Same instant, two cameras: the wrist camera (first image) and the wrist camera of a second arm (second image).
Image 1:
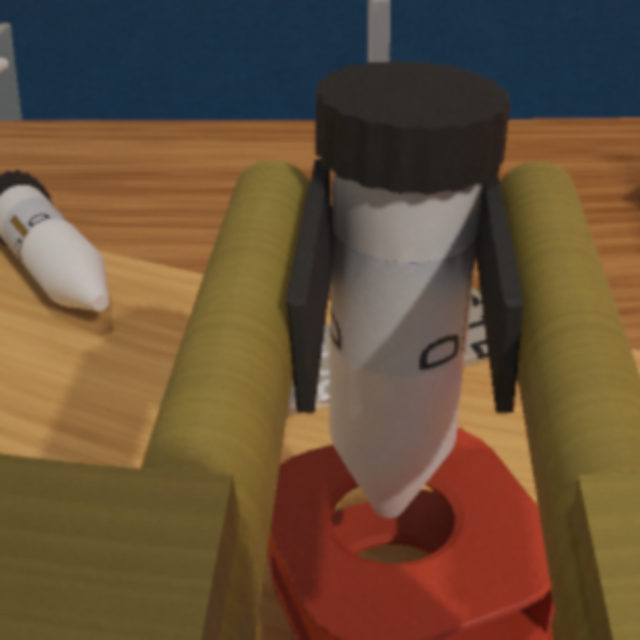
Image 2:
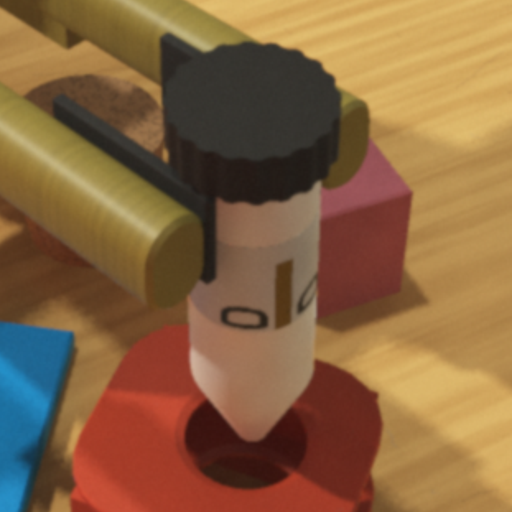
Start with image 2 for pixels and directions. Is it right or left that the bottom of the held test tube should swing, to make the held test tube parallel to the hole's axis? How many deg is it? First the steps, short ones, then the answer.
Bottom at (252, 429)
50 mm back along its center line: (252, 225)
If it were straight, that would be at (262, 219)
The difference has a component of 9.8 px left
At about 6.62 px/mm, that's 9.8 / 6.62 = 1.5 mm
Its rear end leans asin(1.5 / 50) = 2° that way, so its bottom points right
Answer: left, 2°
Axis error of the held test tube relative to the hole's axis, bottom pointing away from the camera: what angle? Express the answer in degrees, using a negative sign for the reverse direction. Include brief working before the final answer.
If it were straight, the held test tube would be seen about 38° from end-on
It's seen about 36° from end-on
Its rear end leans 38 - 36 = 2° closer to the camera, so its bottom points farther from the camera
Answer: 2
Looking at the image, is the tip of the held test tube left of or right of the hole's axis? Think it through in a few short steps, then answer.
Bottom at (252, 429), hole at (245, 434)
Gap along the axis ≈ 1.2 mm
Pushed straight in, it lands at (251, 433)
Its miss has a component of 6.0 px right
Scale that way ≈ 5.83 px/mm
Offset = 6.0 / 5.83 = 1.0 mm
Answer: right
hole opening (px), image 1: (393, 514)
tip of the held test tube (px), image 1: (388, 507)
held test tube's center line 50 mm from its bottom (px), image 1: (402, 262)
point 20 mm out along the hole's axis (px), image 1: (393, 430)
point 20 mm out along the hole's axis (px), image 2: (249, 357)
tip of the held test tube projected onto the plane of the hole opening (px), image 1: (388, 512)
